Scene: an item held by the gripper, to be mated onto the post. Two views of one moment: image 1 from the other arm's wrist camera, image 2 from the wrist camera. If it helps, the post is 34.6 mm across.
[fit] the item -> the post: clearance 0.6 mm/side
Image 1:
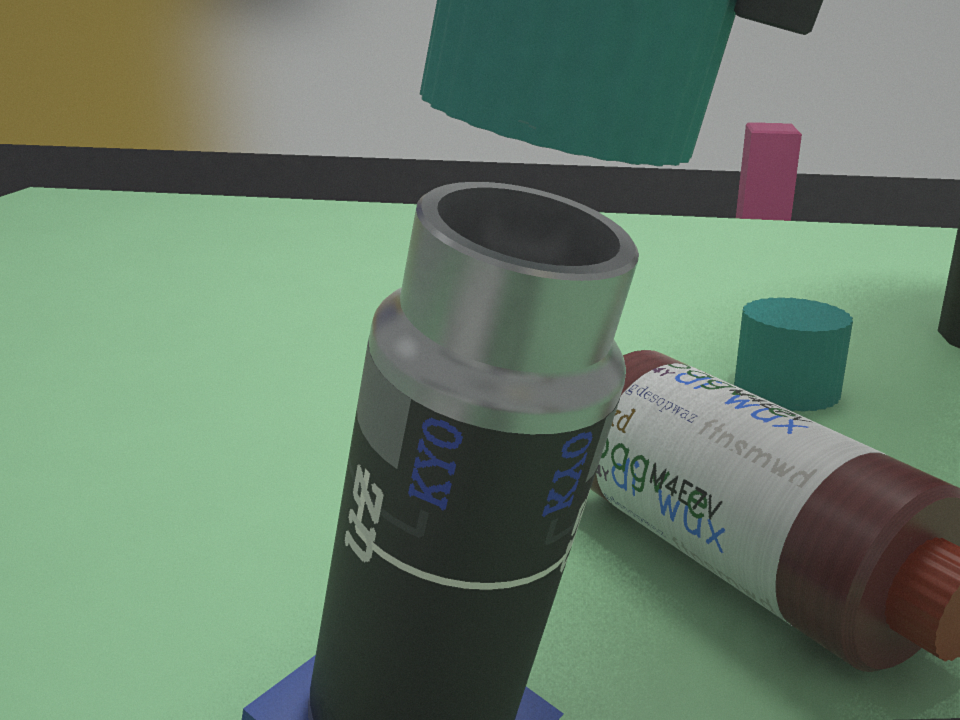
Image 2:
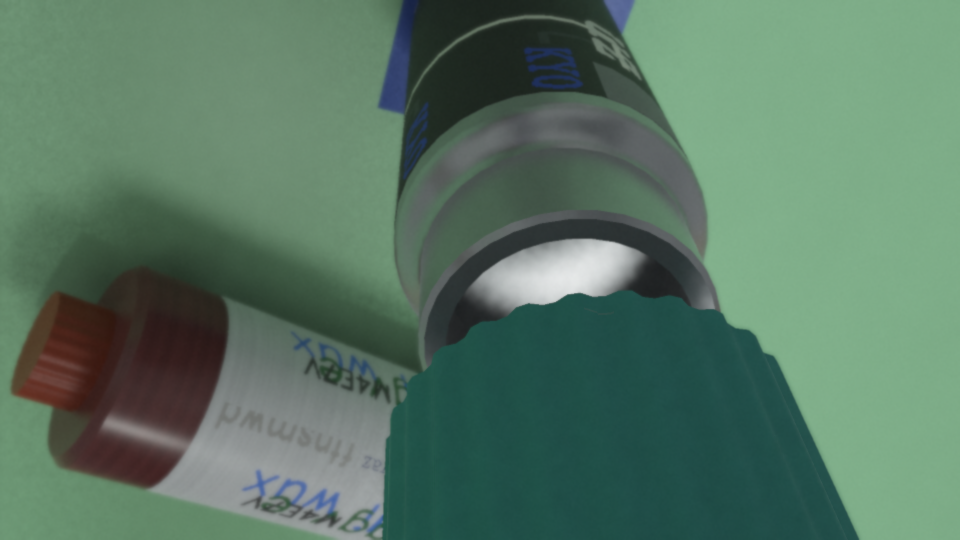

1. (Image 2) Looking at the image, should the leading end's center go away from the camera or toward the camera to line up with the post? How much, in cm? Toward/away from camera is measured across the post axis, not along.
Toward, 0.03 cm
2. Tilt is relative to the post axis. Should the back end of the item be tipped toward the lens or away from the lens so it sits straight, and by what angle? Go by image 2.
Toward the lens, 5°
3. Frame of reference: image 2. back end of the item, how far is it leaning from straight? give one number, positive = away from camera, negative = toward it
+5°
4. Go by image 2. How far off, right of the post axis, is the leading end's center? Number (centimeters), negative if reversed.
-0.02
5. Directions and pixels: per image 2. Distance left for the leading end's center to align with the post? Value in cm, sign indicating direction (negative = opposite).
-0.02
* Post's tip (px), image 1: (529, 224)
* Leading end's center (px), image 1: (555, 123)
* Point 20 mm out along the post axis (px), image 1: (561, 93)
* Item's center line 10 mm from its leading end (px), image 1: (573, 52)
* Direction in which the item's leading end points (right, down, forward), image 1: [-0.21, 0.89, 0.41]
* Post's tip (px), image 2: (570, 346)
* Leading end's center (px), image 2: (587, 446)
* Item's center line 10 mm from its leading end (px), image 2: (604, 532)
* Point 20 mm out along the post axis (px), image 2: (596, 476)
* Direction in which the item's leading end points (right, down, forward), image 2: [-0.06, -0.62, 0.78]
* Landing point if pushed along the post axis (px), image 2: (568, 348)
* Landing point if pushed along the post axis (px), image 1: (530, 223)
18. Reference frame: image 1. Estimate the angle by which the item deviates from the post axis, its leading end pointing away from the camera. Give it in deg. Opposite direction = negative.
-5
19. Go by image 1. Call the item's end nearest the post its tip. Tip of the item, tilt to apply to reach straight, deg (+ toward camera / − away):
-5°
